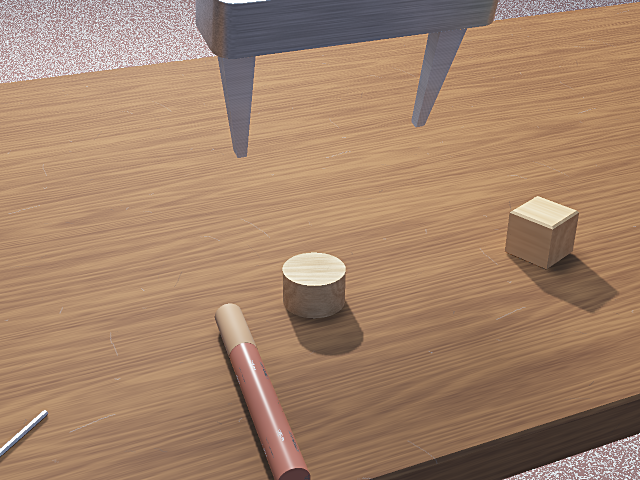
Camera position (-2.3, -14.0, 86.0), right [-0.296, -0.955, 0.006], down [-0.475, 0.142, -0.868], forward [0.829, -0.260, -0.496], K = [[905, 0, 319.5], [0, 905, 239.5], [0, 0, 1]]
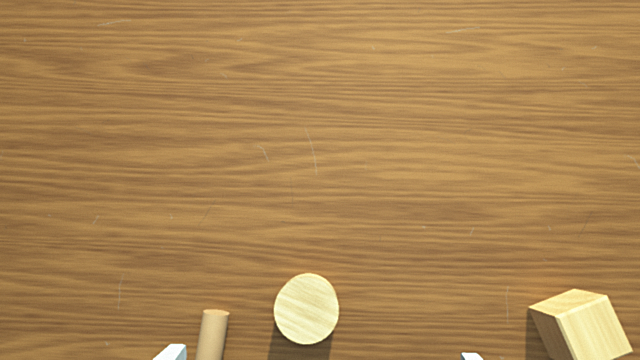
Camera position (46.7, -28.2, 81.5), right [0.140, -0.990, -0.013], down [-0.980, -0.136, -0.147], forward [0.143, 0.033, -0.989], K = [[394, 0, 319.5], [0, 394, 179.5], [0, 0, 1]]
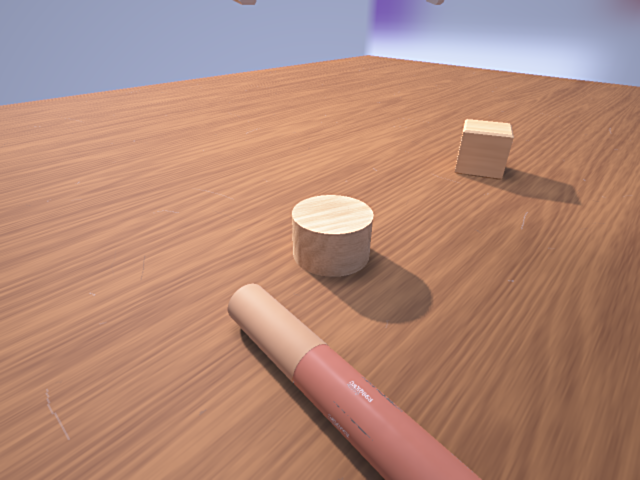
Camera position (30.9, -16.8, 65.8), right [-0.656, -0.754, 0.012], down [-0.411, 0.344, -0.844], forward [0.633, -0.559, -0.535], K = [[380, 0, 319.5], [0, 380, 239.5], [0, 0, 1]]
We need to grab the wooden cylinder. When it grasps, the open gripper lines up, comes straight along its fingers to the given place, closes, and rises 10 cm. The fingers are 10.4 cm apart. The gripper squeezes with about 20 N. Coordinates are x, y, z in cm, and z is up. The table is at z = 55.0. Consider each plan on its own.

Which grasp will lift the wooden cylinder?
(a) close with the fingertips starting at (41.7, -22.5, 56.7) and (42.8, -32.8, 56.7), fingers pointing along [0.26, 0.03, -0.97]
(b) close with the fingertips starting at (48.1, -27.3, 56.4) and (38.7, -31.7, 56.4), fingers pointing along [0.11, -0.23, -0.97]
(a)

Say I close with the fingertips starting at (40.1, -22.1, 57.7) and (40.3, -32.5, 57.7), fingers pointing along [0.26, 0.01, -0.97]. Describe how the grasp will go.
The fingers miss it, and close on air.

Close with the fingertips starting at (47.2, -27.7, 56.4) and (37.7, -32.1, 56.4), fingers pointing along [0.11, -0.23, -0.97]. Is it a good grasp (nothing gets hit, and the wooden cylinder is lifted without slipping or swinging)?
No

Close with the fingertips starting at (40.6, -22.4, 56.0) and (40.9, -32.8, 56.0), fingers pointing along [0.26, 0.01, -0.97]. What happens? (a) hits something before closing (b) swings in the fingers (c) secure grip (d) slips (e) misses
a

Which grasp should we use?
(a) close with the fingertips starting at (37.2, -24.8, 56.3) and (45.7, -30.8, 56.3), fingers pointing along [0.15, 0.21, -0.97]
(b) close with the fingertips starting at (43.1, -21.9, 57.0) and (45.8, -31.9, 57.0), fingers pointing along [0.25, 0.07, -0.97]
(a)

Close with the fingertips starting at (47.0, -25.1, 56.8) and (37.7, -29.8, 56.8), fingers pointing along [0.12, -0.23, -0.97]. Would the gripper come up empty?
No.

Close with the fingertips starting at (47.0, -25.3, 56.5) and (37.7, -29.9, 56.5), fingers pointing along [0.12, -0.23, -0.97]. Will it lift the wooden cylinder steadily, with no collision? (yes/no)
yes

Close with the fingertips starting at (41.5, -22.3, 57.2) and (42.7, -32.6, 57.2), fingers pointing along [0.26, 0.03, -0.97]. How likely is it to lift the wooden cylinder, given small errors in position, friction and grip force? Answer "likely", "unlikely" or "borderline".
borderline

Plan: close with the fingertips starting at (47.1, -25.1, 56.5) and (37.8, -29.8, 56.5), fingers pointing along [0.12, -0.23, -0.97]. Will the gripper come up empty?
No

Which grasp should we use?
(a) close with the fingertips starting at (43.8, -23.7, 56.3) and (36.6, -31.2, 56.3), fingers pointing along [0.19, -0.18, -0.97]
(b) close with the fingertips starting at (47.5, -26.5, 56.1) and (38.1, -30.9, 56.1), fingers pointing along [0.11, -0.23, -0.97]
(b)
